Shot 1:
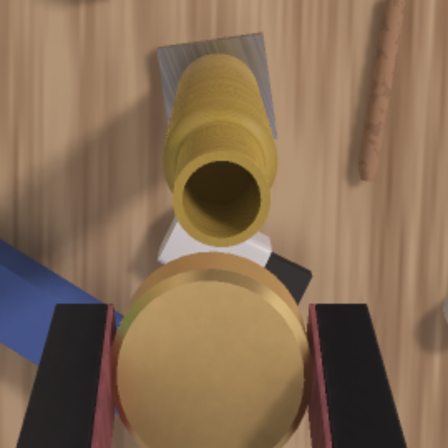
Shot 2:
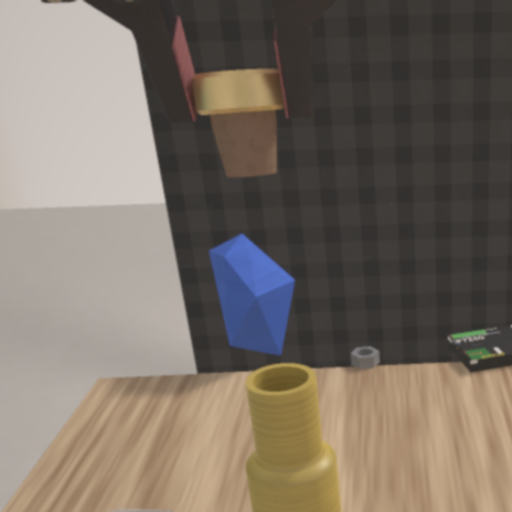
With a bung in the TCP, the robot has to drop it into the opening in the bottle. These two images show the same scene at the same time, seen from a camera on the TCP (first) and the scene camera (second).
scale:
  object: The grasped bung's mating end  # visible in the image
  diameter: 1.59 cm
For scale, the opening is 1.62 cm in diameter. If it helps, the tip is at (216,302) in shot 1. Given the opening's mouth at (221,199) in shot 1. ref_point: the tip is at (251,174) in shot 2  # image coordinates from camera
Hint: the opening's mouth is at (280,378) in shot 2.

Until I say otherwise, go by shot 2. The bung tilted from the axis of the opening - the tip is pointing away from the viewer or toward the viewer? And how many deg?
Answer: 7° toward

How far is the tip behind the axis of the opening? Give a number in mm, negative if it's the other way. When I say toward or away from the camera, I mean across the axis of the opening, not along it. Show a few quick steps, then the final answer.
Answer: Shot 2: tip at (251,174), opening at (280,378)
Shot 1: tip at (216,302), opening at (221,199)
Let g be the gap along the axis, d the offset away from shot 2's camera, and s the offset to the right in shot 2
s ≈ -0.8 mm
In shot 2 it looks 53.1 mm out along the axis: 0.9 g + 0.44 d = 53.1
In shot 1 it looks 13.6 mm out along the axis: 0.31 g - 0.95 d - 0.1 s = 13.6
Solving: g = 56.9 mm, d = 4.3 mm
Final answer: 4.3

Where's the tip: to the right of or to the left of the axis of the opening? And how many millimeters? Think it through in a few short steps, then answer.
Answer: Tip at (251,174), opening at (280,378)
Gap along the axis ≈ 57.0 mm
Pushed straight in, it lands at (277,372)
Its miss has a component of 2.7 px to the left
Scale that way ≈ 3.49 px/mm
Offset = 2.7 / 3.49 = 0.8 mm
Final answer: 0.8 mm left

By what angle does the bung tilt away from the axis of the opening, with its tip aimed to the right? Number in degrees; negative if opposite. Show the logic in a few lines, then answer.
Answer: Tip at (251,174)
20 mm back along its center line: (239,90)
If it were straight, that would be at (241,90)
The difference has a component of 1.4 px to the left
At about 4.14 px/mm, that's 1.4 / 4.14 = 0.3 mm
Its rear end leans asin(0.3 / 20) = 1° that way, so its tip points to the right
Final answer: 1
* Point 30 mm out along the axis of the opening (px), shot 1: (223,255)
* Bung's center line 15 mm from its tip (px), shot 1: (212,343)
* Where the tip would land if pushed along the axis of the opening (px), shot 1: (214,179)

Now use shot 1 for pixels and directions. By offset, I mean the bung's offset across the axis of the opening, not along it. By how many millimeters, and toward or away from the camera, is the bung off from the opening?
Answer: 4.2 mm toward the camera.

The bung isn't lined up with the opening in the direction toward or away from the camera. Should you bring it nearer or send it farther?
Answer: Farther

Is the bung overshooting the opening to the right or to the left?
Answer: left
